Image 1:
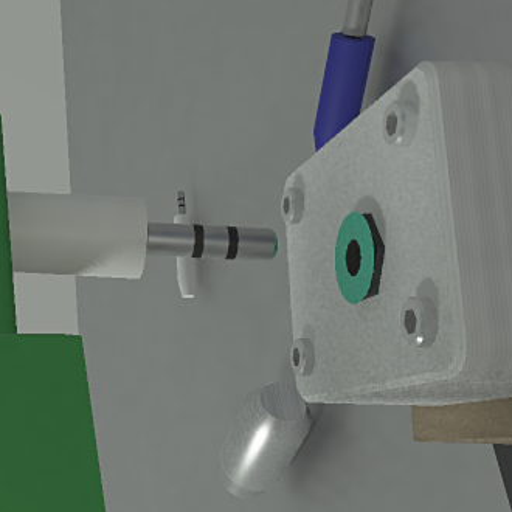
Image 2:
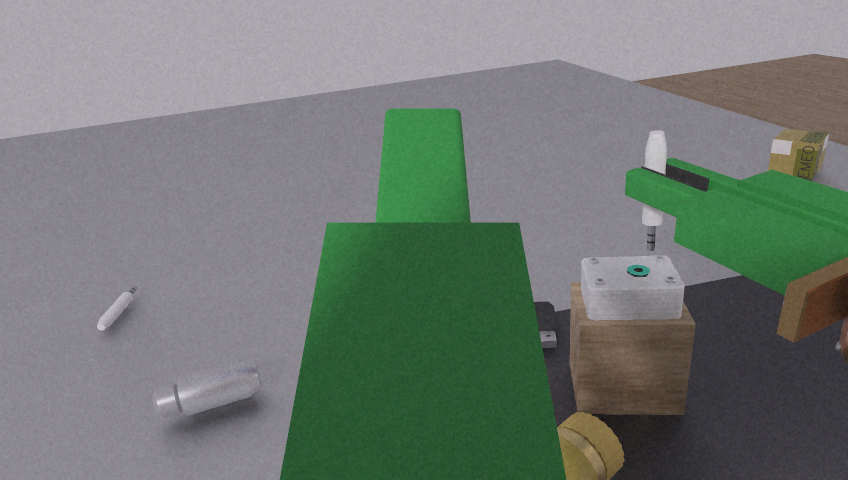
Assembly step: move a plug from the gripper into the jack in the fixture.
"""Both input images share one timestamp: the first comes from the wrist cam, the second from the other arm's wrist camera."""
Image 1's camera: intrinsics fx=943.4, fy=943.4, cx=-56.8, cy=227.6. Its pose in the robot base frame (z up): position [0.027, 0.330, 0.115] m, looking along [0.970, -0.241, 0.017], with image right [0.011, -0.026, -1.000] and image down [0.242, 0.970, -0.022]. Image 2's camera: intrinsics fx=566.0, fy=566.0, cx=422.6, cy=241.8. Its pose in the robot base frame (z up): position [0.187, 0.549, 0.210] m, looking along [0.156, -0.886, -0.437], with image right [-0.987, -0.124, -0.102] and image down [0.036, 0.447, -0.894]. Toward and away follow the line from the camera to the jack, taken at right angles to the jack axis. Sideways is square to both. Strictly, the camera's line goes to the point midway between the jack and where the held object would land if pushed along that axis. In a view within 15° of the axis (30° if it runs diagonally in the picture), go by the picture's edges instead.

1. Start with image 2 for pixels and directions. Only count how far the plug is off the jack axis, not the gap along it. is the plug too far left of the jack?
no

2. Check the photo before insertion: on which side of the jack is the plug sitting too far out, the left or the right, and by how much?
The right, 5 mm

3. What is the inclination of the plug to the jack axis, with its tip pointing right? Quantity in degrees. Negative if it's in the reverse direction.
1

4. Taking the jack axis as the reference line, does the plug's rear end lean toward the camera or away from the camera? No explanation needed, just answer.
away

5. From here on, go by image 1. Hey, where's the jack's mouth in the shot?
[353, 257]

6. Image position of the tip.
[274, 245]

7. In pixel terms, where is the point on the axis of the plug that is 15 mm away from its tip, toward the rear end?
[130, 237]

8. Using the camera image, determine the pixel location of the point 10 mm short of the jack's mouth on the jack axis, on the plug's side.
[261, 255]

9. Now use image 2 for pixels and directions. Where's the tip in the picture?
[650, 250]

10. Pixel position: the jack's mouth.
[638, 270]

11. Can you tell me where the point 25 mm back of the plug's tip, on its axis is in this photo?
[653, 199]

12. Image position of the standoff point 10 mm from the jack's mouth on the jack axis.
[639, 251]

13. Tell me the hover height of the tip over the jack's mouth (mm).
10

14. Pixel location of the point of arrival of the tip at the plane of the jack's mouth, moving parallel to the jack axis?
[648, 269]

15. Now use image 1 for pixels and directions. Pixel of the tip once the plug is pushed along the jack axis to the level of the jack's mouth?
[371, 247]

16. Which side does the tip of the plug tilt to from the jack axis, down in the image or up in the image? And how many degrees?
2 degrees down

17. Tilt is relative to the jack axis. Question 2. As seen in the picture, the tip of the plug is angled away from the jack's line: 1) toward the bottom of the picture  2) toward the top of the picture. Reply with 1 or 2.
1
